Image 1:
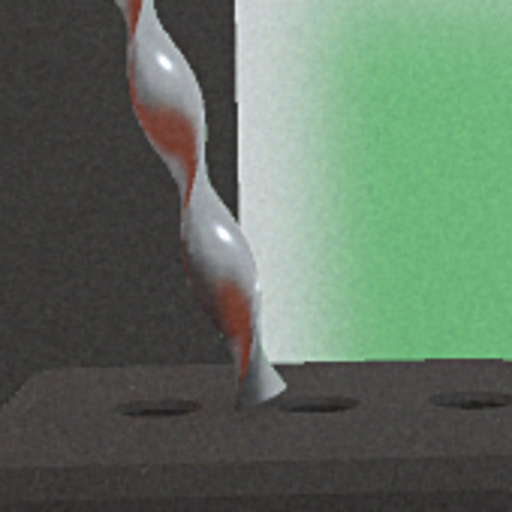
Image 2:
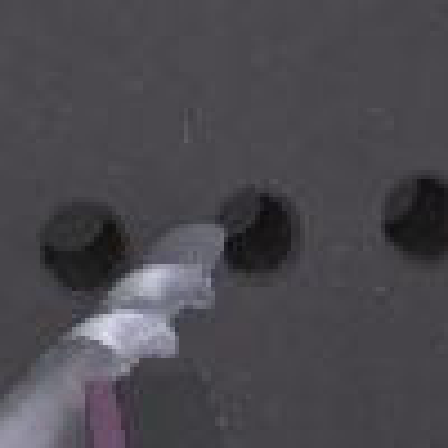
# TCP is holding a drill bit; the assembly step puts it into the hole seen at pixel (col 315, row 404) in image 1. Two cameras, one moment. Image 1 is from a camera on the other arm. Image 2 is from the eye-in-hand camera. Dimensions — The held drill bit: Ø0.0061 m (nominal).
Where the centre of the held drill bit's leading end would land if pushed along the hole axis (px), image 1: x=261, y=407
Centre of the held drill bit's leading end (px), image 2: x=198, y=256
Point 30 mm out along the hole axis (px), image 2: x=320, y=318
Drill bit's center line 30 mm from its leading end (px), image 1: x=155, y=64

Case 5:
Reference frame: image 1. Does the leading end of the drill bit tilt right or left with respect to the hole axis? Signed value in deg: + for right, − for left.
17
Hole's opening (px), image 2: x=254, y=235

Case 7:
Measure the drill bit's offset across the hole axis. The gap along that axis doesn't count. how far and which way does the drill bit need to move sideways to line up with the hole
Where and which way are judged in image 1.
4.6 mm right

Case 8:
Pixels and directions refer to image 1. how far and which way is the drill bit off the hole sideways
4.6 mm left

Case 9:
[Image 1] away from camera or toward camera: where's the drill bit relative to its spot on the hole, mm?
toward camera, 1.1 mm

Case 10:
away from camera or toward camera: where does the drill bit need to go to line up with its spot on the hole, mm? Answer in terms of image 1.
away from camera, 1.1 mm

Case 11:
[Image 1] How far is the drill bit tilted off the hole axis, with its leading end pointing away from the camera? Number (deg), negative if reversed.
0
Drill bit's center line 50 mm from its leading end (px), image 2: x=47, y=431
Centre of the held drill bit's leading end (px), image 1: x=261, y=398
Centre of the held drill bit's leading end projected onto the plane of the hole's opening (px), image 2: x=196, y=255
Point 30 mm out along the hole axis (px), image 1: x=306, y=55

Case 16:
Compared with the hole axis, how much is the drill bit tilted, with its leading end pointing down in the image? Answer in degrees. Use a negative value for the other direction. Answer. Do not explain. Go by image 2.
-1
